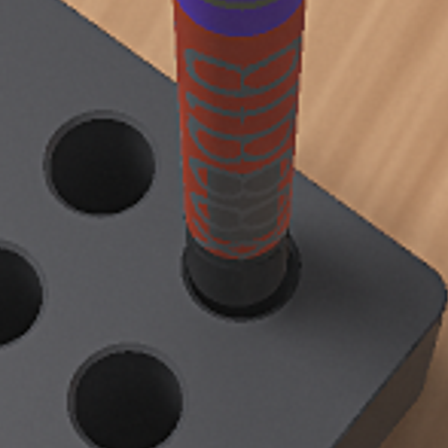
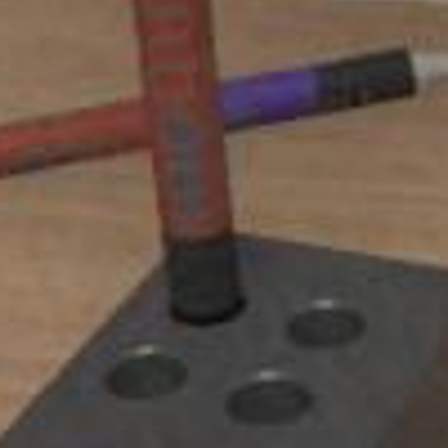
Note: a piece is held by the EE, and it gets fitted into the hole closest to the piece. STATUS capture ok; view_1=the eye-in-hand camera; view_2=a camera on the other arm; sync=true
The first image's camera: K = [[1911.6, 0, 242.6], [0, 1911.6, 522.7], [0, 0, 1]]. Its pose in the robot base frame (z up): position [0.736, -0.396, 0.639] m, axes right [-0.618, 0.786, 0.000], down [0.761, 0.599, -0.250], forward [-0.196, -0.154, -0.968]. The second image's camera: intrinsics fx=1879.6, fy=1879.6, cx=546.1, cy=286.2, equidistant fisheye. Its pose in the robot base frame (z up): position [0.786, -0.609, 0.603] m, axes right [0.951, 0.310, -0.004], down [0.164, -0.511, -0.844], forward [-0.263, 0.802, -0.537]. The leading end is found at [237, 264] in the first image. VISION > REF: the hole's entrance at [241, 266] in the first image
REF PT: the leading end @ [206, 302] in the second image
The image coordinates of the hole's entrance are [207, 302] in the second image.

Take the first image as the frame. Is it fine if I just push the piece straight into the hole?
Yes. It's lined up and straight, so slide it straight in.
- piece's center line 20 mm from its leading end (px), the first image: [238, 168]
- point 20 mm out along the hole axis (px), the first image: [240, 171]
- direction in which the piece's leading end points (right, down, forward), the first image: [-0.01, 0.25, 0.97]
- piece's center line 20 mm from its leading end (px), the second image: [189, 161]
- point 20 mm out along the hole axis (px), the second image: [190, 161]
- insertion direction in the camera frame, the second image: [0.00, 0.84, 0.54]
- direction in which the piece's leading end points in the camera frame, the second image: [0.01, 0.85, 0.53]
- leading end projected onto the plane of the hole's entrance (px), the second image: [206, 303]
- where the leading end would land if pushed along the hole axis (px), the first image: [237, 264]
